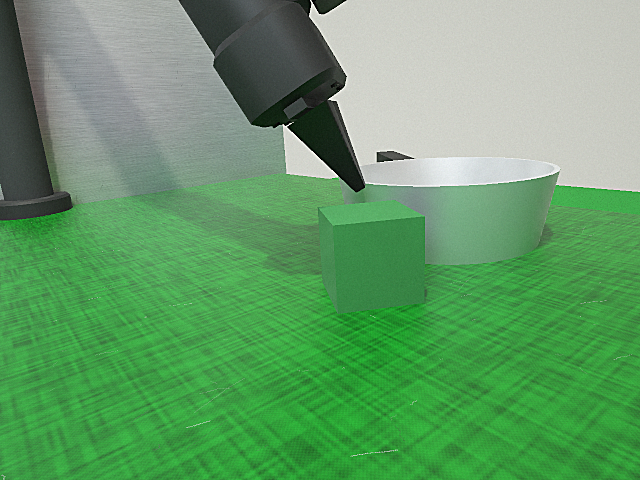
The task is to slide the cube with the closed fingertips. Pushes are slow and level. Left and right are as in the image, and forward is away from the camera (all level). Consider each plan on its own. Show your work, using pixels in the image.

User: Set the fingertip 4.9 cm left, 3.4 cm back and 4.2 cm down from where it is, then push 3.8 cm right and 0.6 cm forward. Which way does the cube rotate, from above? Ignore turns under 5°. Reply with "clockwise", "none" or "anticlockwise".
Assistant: Center of mass: [368, 252]
Path: [285, 274] to [348, 267]
Looking along the push, its line passes 2.0 cm left of the center of mass.
Pushing on the left turns it clockwise.
Answer: clockwise

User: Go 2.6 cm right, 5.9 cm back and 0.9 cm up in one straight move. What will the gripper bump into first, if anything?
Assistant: Path of the gripper's tip: [361, 189] to [422, 187]
Height above the table: 5.1 cm to 6.0 cm
Nothing is in the way.
Answer: Nothing
